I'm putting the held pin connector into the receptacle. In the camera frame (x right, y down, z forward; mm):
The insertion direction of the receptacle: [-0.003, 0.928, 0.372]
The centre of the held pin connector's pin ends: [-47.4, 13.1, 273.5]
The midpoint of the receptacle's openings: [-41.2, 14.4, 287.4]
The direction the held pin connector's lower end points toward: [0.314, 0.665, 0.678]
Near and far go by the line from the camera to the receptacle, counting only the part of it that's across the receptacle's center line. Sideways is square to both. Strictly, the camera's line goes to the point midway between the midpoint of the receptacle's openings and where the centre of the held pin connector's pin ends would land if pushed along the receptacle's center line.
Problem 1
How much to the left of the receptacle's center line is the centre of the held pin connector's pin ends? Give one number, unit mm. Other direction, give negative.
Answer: 8.3

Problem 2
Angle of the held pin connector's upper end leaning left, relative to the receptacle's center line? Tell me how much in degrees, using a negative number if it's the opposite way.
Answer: 22

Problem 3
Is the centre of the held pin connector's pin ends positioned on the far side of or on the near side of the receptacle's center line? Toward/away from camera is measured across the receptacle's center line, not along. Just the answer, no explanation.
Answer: near side

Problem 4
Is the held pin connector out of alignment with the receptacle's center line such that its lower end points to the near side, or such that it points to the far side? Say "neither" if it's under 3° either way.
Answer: far side
